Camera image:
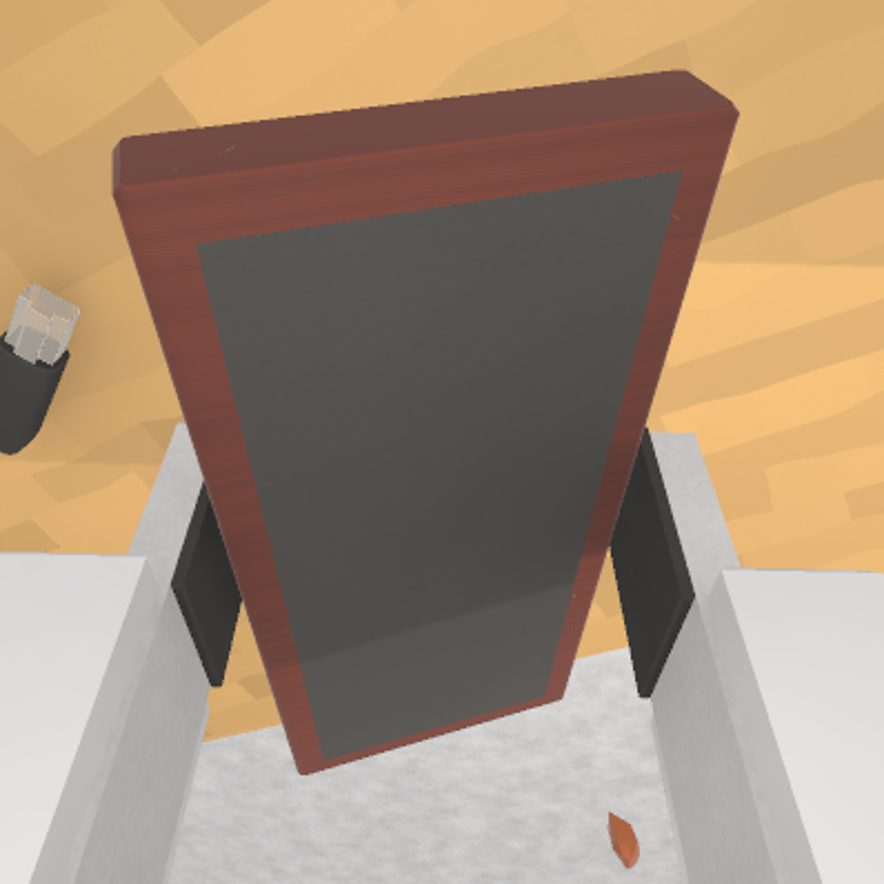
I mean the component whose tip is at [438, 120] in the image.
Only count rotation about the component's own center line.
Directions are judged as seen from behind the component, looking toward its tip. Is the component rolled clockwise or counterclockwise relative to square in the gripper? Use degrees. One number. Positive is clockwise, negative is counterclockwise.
17.8
